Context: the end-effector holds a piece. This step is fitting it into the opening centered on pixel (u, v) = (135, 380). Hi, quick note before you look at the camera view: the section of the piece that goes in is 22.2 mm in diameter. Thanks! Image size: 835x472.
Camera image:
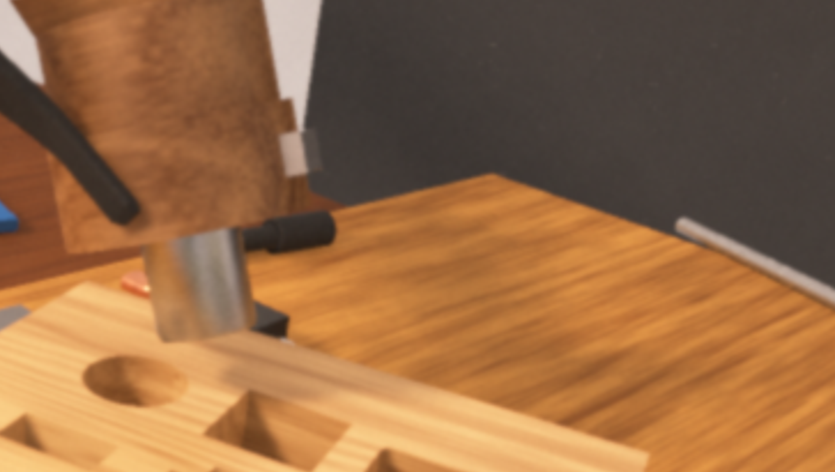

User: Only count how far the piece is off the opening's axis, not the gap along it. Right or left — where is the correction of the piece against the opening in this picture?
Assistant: Left
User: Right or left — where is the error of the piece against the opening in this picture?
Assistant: Right
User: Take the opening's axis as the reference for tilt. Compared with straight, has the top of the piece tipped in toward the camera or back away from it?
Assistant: It has tipped 17 degrees back away from the camera.
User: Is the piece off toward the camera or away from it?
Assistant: toward
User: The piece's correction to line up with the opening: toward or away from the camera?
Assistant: Away
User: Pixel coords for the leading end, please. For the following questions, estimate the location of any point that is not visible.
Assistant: (207, 331)
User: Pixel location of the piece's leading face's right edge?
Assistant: (255, 322)
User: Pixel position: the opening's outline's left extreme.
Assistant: (82, 374)
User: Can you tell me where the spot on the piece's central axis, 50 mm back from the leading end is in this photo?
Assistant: (164, 105)
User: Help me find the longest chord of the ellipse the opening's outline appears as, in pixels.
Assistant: 107 px
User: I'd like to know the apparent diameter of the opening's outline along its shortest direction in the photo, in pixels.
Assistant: 51 px
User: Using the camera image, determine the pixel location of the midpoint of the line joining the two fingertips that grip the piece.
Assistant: (206, 184)
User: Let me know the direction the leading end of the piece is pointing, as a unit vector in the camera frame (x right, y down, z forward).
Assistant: [0.19, 0.97, 0.12]
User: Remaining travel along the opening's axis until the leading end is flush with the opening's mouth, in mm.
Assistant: 15.7 mm
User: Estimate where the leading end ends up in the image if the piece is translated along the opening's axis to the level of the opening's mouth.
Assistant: (200, 394)
